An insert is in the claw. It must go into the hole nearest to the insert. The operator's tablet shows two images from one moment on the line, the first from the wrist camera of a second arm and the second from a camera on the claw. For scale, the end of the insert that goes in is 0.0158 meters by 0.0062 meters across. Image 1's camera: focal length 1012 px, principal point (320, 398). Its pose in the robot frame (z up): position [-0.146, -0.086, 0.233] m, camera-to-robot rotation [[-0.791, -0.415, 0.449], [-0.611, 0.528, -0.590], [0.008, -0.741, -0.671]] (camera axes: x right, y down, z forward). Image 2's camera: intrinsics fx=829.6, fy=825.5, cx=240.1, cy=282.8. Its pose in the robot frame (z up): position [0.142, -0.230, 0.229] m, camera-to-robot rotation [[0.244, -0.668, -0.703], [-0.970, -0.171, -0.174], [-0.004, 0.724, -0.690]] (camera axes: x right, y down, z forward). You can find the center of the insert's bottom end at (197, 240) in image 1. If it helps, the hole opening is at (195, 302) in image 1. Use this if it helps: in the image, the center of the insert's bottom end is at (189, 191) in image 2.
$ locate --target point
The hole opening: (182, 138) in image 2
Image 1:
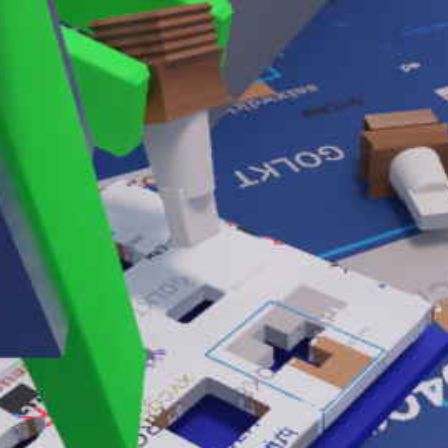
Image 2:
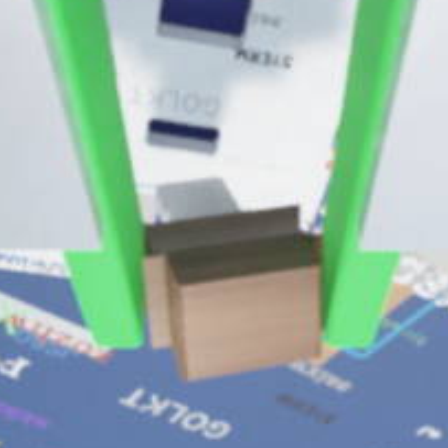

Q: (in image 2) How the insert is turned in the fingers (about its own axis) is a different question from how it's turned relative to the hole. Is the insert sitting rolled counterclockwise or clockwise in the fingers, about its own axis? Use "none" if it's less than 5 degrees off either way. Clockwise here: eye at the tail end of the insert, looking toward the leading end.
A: none
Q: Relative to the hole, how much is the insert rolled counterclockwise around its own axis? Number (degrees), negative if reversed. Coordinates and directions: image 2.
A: 11
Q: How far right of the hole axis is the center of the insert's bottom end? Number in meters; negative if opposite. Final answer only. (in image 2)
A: 0.0025
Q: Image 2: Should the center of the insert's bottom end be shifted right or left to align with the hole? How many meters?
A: left, 0.0025 m
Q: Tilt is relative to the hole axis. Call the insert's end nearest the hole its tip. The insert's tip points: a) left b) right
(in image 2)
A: a
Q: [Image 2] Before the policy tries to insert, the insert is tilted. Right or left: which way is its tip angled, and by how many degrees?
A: Left, 12 degrees
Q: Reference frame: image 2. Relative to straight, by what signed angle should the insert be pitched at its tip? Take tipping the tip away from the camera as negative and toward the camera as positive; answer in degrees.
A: +18°
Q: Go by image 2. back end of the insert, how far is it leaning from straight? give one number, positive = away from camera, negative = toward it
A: -18°
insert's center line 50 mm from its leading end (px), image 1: (158, 45)
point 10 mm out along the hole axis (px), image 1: (192, 272)
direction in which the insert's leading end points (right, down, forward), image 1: [0.15, 0.91, 0.38]
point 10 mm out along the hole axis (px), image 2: (180, 163)
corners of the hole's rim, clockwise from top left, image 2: (147, 118), (222, 130), (216, 157), (143, 145)
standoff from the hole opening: 0.0193 m
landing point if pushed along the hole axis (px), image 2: (192, 140)
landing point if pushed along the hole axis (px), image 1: (202, 298)
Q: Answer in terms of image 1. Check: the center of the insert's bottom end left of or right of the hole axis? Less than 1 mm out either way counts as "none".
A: right
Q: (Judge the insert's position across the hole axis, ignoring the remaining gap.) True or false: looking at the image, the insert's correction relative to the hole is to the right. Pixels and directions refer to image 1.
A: False
